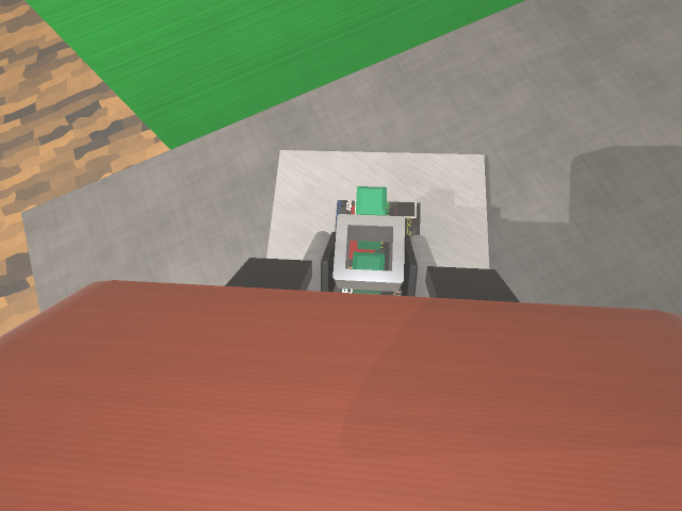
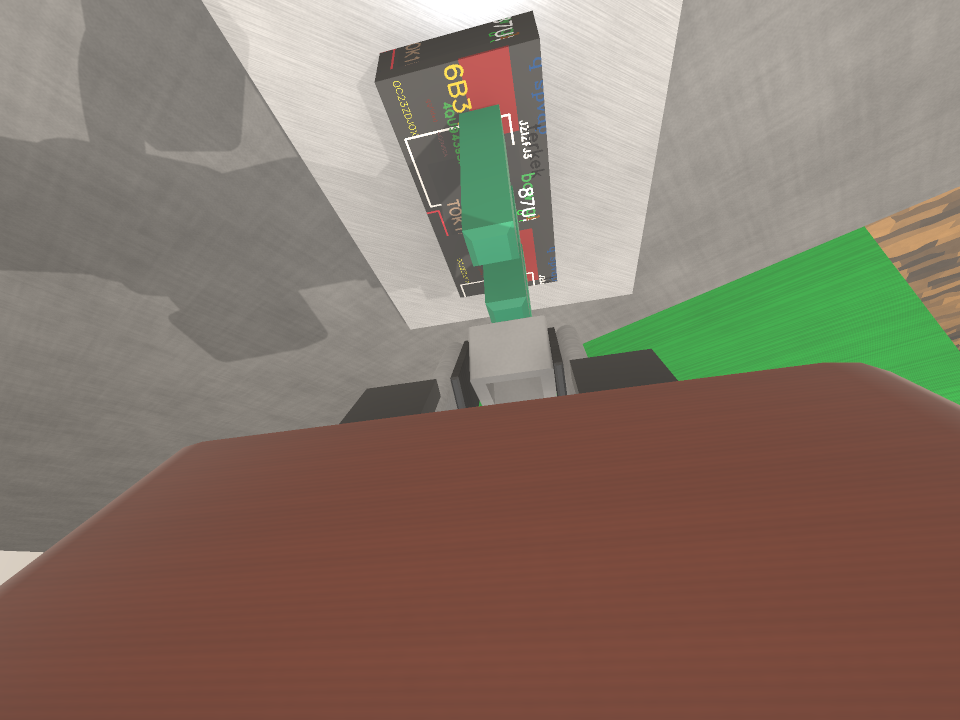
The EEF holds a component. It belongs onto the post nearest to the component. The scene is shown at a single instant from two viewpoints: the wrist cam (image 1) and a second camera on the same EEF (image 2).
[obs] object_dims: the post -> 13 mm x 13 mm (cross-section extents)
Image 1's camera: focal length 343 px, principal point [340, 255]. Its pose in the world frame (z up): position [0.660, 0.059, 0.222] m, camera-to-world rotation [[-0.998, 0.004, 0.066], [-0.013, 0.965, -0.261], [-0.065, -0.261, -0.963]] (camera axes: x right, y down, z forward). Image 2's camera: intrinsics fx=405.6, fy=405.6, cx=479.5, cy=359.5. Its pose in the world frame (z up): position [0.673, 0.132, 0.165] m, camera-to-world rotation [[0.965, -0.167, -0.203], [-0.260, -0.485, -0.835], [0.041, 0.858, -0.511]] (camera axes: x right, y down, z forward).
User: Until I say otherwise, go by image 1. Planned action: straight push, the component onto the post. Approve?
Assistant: Yes. It's lined up and straight, so push it straight on.
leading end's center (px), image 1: [368, 260]
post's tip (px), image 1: [368, 266]
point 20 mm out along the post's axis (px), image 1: [368, 253]
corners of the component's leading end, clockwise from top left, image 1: [340, 230], [399, 233], [398, 291], [336, 288]
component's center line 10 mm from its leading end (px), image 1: [369, 253]
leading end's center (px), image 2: [511, 341]
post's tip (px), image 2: [509, 317]
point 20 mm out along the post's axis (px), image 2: [514, 371]
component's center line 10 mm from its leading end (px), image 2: [514, 369]
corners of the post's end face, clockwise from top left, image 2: [493, 311], [521, 306], [524, 323], [497, 327]
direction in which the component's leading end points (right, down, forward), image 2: [-0.04, -0.86, 0.51]
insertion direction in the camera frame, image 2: [-0.04, -0.86, 0.51]
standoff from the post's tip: 9.1 mm
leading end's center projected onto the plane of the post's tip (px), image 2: [509, 317]
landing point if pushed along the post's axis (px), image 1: [368, 266]
